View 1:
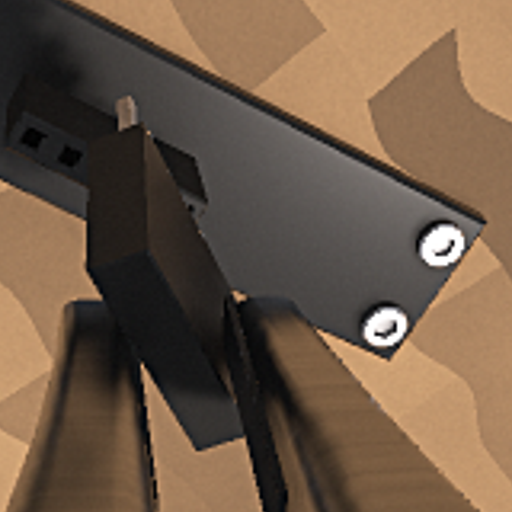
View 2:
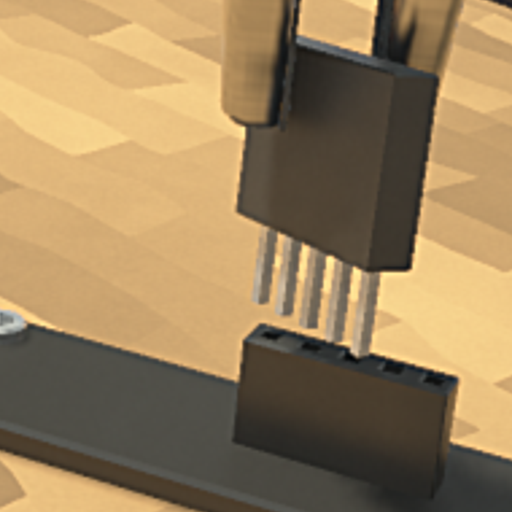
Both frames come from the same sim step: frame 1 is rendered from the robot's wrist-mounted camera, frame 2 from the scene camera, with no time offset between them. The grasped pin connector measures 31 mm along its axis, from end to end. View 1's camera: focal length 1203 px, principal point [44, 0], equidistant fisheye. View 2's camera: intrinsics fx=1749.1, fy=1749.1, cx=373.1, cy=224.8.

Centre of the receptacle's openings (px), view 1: [108, 176]
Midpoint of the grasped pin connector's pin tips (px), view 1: [162, 171]
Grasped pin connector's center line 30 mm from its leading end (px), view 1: [174, 349]
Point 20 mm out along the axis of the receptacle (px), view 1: [117, 254]
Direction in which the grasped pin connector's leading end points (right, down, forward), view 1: [0.05, -0.44, 0.90]
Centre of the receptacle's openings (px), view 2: [351, 356]
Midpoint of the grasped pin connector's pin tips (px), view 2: [307, 327]
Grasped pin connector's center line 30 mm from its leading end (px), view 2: [343, 66]
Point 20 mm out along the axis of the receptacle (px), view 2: [372, 198]
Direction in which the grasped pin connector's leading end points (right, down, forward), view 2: [-0.14, 0.97, 0.20]
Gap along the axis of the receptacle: 5.0 mm
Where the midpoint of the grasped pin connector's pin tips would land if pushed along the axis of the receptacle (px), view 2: [303, 365]
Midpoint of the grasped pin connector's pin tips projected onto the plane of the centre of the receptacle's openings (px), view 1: [159, 154]
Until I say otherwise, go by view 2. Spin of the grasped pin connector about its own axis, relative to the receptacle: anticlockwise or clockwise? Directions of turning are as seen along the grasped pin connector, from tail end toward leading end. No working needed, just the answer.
Clockwise
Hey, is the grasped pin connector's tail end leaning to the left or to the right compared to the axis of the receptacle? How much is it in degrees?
Right, 1 deg
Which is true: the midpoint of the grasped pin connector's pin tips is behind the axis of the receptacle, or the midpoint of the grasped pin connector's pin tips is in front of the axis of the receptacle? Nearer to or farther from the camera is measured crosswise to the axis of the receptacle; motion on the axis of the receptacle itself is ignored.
In front
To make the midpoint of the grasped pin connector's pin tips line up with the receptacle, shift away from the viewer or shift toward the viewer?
Away
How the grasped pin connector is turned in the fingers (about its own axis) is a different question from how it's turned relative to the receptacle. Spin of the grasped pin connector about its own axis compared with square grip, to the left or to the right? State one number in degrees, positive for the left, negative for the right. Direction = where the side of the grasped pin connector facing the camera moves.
-26
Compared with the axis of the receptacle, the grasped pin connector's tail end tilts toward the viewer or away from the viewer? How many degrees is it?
Away, 11 deg
